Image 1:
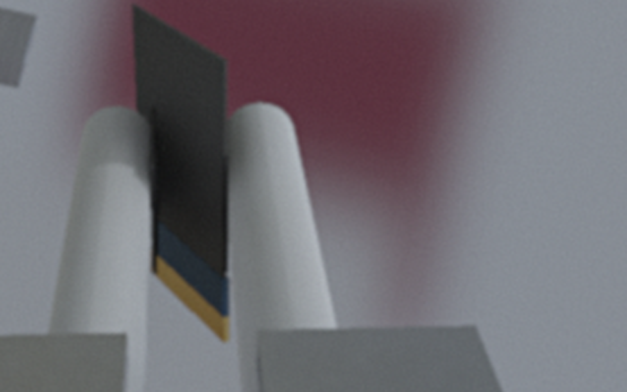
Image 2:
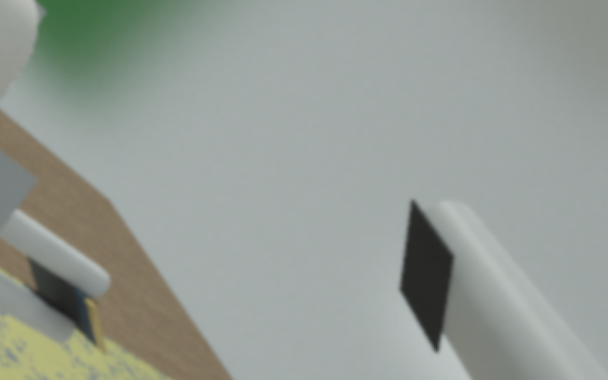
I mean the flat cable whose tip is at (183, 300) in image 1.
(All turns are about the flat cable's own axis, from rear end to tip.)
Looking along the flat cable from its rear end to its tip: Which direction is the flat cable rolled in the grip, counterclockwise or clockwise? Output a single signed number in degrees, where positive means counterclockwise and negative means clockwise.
+30

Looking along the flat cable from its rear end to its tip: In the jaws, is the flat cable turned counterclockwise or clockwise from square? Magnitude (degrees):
counterclockwise, 30 deg

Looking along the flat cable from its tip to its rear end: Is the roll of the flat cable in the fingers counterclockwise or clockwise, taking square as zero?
clockwise
